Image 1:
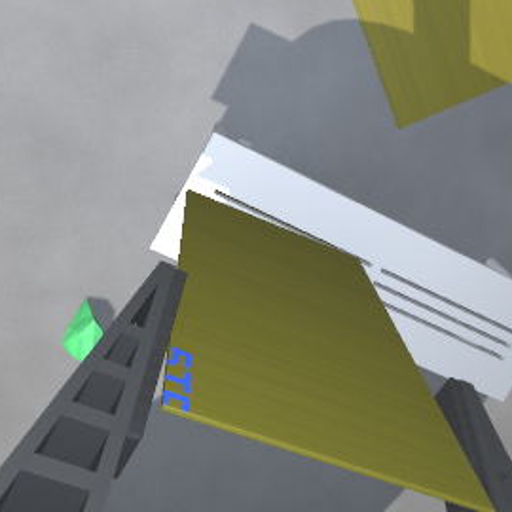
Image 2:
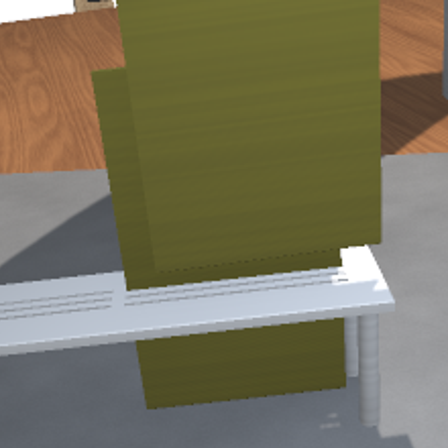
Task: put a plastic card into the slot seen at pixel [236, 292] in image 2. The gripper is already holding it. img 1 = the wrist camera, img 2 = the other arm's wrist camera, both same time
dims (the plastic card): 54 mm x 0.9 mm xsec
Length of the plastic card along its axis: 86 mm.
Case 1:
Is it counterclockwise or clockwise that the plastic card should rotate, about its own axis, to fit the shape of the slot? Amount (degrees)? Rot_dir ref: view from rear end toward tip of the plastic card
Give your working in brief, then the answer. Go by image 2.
Across its tip, its midline runs from (161, 272) to (375, 243)
Matched to the slot, that would run from (161, 270) to (377, 245)
So it's rolled about 3° counterclockwise
Answer: Clockwise, 3°

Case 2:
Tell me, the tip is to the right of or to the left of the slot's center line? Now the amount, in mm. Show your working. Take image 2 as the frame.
Tip at (269, 258), slot at (236, 292)
Gap along the axis ≈ 8.0 mm
Pushed straight in, it lands at (271, 289)
Its miss has a component of 35.6 px right
Scale that way ≈ 4.14 px/mm
Offset = 35.6 / 4.14 = 8.6 mm
Answer: Right, 8.6 mm

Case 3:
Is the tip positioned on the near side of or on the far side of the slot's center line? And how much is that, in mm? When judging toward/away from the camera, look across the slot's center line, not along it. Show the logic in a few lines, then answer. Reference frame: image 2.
Image 2: tip at (269, 258), slot at (236, 292)
Image 1: tip at (275, 225), slot at (295, 229)
Let g be the gap along the axis, d the offset away from image 2's camera, and s the offset to the right in image 2
s ≈ 8.6 mm
In image 2 it looks 7.1 mm out along the axis: 0.92 g + 0.38 d - 0.01 s = 7.1
In image 1 it looks -5.1 mm across the axis (right is positive): -0.76 d - 0.65 s = -5.1
Solving: g = 8.1 mm, d = -0.6 mm
Answer: Near side, 0.6 mm

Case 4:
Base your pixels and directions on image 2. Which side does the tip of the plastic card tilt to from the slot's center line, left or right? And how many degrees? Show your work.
Tip at (269, 258)
50 mm back along its center line: (251, 28)
If it were straight, that would be at (251, 28)
The difference has a component of 0.0 px right
At about 4.81 px/mm, that's 0.0 / 4.81 = 0.0 mm
Its rear end leans asin(0.0 / 50) = 0° that way
Answer: 0°
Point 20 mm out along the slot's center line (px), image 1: (306, 259)
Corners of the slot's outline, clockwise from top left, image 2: (128, 303), (344, 278), (345, 281), (127, 305)
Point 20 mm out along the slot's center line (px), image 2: (228, 210)
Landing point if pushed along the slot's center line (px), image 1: (272, 215)

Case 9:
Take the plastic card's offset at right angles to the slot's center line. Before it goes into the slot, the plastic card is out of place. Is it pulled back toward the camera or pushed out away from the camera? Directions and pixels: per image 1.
Pulled back

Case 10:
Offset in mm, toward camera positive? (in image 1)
6.8 mm
